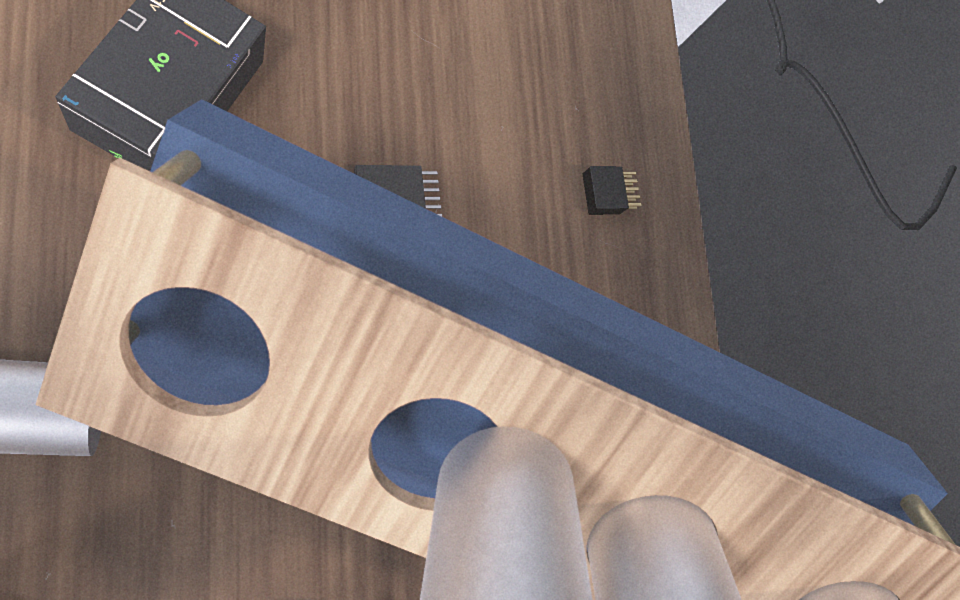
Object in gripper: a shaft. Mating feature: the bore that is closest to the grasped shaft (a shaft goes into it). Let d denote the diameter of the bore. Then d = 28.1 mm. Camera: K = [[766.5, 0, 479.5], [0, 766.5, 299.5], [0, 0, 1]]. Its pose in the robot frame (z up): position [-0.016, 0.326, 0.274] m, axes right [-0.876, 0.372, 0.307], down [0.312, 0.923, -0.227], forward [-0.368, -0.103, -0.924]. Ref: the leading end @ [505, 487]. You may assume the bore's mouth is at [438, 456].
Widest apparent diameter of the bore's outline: 140 px
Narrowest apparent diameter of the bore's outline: 112 px
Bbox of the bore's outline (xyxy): [368, 398, 507, 510]
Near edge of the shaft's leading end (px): [508, 426]
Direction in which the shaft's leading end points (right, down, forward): [0.03, -0.32, 0.95]
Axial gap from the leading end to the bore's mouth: 0.0020 m
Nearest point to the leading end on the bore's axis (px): [437, 462]
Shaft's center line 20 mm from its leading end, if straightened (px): [507, 561]
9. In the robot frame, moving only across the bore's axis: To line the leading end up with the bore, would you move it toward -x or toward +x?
+x
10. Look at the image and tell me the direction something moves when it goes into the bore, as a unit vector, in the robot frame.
[-0.48, -0.49, -0.73]
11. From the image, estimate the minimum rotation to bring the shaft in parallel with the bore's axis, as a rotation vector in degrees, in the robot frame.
[-7, 2, 3]
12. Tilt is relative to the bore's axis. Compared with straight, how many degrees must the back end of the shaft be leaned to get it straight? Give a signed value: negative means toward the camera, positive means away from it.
+8°
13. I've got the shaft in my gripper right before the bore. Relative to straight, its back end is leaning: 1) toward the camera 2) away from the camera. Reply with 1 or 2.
1
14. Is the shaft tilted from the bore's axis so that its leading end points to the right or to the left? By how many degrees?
1 degree right
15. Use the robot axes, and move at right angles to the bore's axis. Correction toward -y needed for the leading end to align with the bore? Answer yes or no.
Yes
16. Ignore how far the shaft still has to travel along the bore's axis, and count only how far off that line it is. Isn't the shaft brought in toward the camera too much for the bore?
No
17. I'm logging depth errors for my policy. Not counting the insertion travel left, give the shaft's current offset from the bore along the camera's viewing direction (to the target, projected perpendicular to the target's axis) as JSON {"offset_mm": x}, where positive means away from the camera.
{"offset_mm": 5.6}
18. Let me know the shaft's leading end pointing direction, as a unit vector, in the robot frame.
[-0.47, -0.38, -0.80]
